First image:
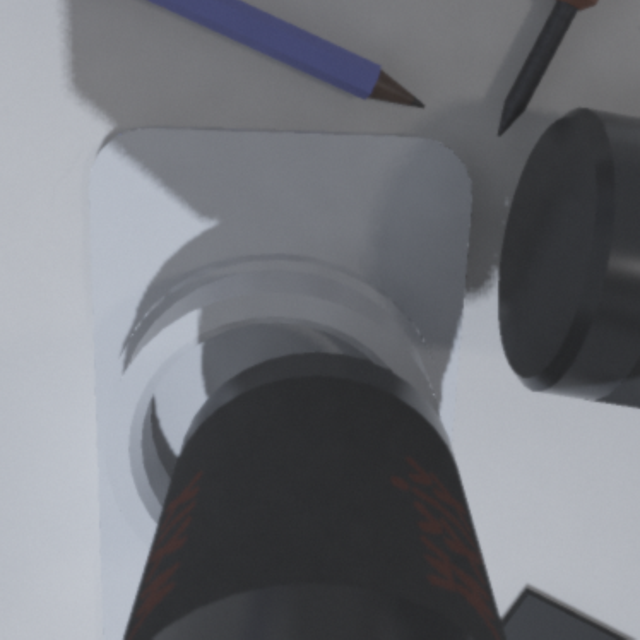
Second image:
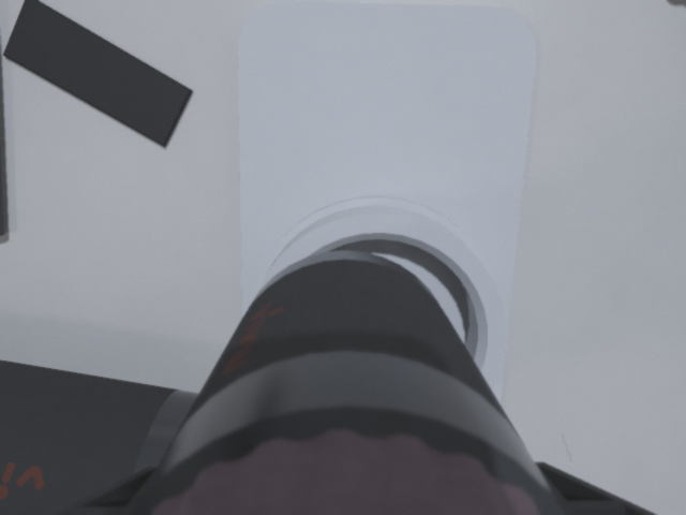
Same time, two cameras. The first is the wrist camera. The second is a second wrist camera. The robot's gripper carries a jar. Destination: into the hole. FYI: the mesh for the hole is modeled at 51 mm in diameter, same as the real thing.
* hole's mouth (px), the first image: (274, 453)
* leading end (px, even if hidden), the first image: (316, 473)
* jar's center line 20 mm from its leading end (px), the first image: (316, 544)
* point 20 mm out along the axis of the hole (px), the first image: (271, 515)
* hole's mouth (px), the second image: (376, 341)
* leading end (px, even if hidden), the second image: (345, 351)
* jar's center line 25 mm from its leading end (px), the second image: (345, 403)
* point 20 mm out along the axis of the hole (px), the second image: (380, 378)
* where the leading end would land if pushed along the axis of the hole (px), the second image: (345, 340)
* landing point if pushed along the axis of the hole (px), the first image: (316, 453)
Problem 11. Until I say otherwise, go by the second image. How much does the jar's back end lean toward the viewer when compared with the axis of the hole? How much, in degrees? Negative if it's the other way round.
1
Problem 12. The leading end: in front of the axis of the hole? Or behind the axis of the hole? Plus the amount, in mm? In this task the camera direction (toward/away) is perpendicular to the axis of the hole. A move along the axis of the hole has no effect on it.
0.4 mm in front
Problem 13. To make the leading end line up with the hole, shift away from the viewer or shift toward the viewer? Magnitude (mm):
0.4 mm away
